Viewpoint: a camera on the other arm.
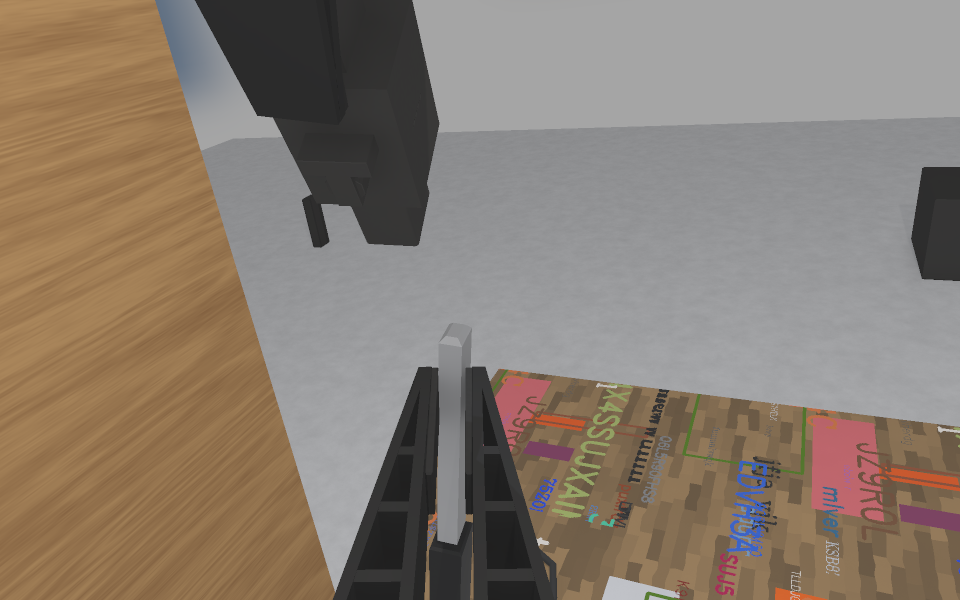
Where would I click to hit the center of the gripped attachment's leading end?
[398, 217]

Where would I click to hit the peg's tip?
[455, 330]

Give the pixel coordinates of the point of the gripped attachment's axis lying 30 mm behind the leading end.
[358, 102]

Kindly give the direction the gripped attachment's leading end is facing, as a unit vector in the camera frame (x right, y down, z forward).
[0.11, 0.49, 0.86]

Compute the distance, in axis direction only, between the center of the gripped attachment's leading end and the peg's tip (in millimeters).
21.0 mm

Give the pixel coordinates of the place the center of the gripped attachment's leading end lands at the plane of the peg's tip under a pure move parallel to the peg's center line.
[401, 312]

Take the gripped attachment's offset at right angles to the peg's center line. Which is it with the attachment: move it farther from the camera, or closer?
Move it closer to the camera, 7.2 mm.

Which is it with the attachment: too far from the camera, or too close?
Too far from the camera, 7.2 mm.

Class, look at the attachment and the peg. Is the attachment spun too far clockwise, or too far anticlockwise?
anticlockwise

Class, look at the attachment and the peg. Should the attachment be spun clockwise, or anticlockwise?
clockwise

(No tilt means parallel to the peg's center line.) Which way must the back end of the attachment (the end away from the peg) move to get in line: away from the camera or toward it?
Away from the camera

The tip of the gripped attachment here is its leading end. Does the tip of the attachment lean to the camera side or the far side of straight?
It leans to the far side, by 31°.

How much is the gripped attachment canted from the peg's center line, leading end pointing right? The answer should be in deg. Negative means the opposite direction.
10

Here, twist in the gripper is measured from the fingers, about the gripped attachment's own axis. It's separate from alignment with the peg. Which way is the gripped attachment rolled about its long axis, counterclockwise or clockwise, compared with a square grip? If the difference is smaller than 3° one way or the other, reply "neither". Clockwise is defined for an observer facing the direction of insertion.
counterclockwise
